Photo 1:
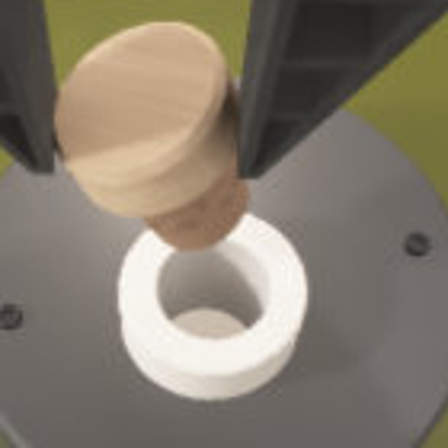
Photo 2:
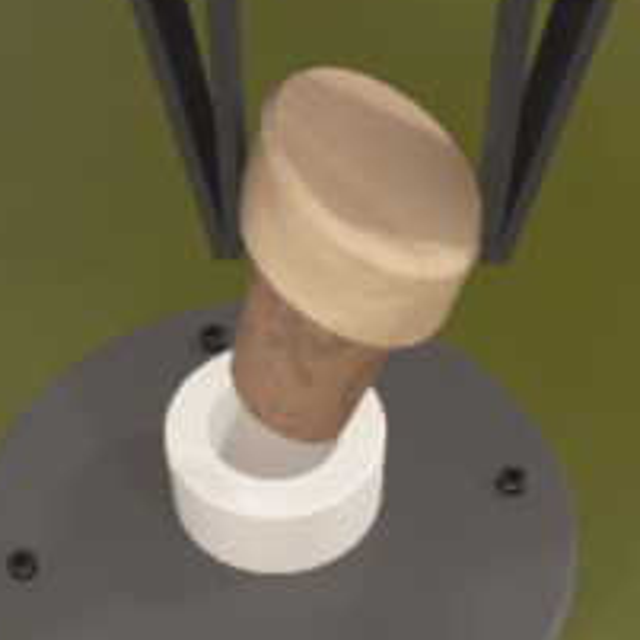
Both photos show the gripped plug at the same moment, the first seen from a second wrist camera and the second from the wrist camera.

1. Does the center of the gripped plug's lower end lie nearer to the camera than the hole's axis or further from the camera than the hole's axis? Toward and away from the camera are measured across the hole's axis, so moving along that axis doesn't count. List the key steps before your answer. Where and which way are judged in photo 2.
Photo 2: leading end at (291, 388), hole at (274, 425)
Photo 1: leading end at (199, 205), hole at (213, 287)
Let g be the gap along the axis, d the offset away from photo 2's camera, and s the offset to the right in photo 2
s ≈ 2.1 mm
In photo 2 it looks 3.3 mm out along the axis: 0.75 g + 0.67 d - 0.01 s = 3.3
In photo 1 it looks 11.0 mm out along the axis: 0.48 g - 0.86 d - 0.14 s = 11.0
Solving: g = 10.8 mm, d = -7.1 mm
So: Nearer
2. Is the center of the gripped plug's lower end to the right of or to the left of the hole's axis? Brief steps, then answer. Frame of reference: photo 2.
Leading end at (291, 388), hole at (274, 425)
Gap along the axis ≈ 10.8 mm
Pushed straight in, it lands at (293, 470)
Its miss has a component of 17.5 px to the right
Scale that way ≈ 8.14 px/mm
Offset = 17.5 / 8.14 = 2.1 mm
So: Right
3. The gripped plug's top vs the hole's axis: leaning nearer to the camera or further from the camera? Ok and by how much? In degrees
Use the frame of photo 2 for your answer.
1 degree nearer
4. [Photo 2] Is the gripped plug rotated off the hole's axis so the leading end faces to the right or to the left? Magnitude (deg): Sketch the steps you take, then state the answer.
Leading end at (291, 388)
20 mm back along its center line: (364, 206)
If it were straight, that would be at (284, 188)
The difference has a component of 79.6 px to the right
At about 10.79 px/mm, that's 79.6 / 10.79 = 7.4 mm
Its top leans asin(7.4 / 20) = 22° that way, so its leading end points to the left
So: 22 degrees left
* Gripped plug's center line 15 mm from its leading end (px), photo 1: (159, 141)
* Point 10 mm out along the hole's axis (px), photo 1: (217, 252)
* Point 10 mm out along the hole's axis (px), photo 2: (270, 347)
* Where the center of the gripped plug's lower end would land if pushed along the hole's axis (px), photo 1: (196, 246)
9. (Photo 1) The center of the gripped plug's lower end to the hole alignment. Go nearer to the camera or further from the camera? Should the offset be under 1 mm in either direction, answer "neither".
Nearer
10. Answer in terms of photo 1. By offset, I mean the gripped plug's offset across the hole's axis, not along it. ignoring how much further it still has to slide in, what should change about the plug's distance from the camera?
make it closer
